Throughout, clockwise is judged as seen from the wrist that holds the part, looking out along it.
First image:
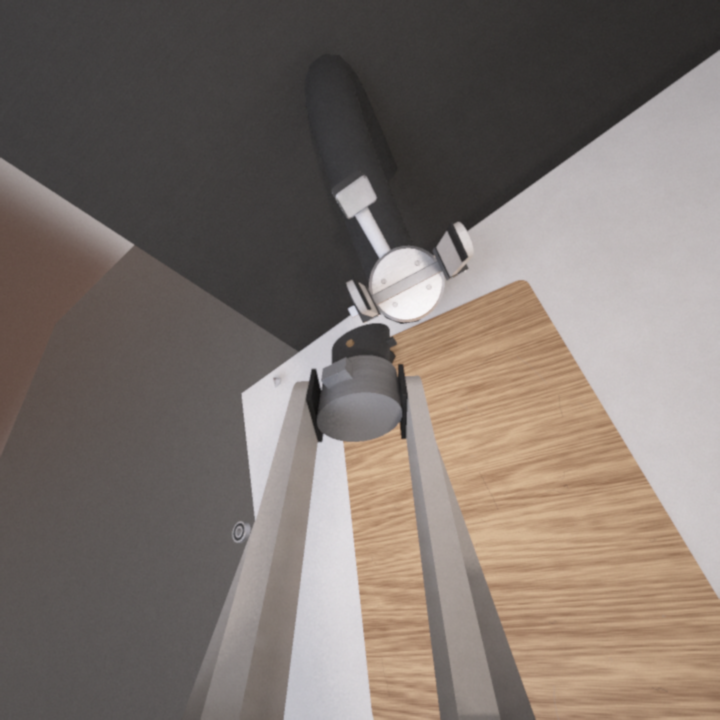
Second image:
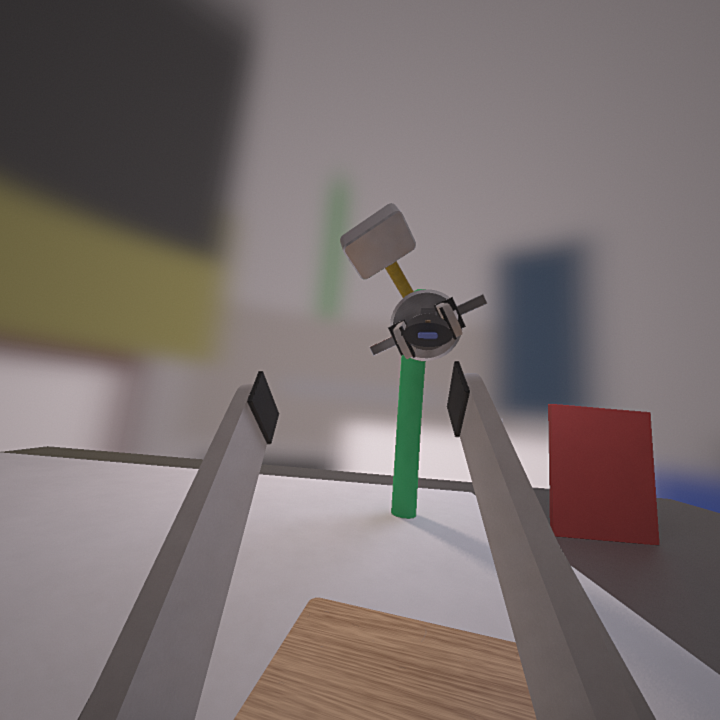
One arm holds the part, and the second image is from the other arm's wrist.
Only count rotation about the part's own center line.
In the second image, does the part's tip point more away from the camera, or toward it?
Toward
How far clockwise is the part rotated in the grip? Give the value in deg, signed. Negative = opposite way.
-27
